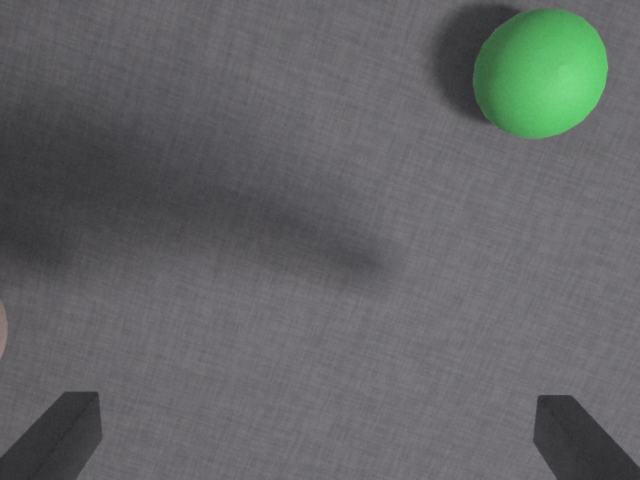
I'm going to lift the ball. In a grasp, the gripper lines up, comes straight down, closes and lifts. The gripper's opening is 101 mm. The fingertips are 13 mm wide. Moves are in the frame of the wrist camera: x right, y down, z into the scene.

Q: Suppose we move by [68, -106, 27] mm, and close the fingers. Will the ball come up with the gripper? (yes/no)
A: no

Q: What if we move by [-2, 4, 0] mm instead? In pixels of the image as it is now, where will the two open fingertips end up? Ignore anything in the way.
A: [91, 432] and [526, 435]

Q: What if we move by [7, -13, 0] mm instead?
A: [130, 362] and [564, 365]
